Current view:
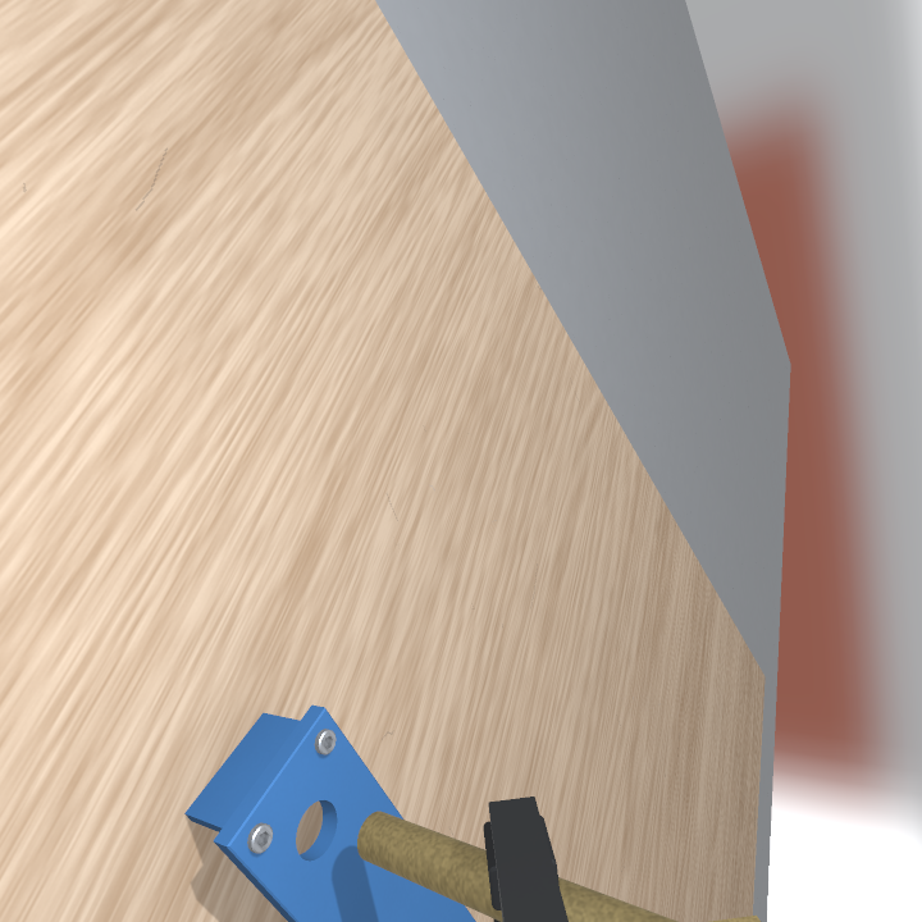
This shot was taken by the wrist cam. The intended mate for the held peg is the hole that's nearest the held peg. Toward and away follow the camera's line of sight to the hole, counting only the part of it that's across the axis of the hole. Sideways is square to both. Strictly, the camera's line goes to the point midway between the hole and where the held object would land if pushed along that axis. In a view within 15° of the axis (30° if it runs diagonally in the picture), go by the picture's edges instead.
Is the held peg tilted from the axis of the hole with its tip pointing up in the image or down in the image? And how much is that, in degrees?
3° up

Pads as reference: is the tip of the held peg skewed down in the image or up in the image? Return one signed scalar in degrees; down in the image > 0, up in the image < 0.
1

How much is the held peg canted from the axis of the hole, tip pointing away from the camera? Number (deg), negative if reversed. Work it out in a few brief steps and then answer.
If it were straight, the held peg would be seen about 51° from end-on
It's seen about 46° from end-on
Its rear end leans 51 - 46 = 5° toward the camera, so its tip points away from the camera
Answer: 5

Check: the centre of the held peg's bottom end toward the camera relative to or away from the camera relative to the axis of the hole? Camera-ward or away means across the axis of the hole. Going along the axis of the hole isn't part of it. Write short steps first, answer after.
Tip at (372, 835), hole at (317, 830)
Gap along the axis ≈ 13.3 mm
Pushed straight in, it lands at (332, 821)
Its miss has a component of 11.4 px away from the camera
Scale that way ≈ 2.84 px/mm
Offset = 11.4 / 2.84 = 4.0 mm
Answer: away

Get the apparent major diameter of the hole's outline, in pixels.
63

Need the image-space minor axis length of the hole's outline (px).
37

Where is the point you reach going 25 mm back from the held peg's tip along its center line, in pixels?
(453, 868)

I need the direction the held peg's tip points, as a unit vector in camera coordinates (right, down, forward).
[-0.76, 0.09, 0.65]

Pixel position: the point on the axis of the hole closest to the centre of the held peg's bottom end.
(357, 844)
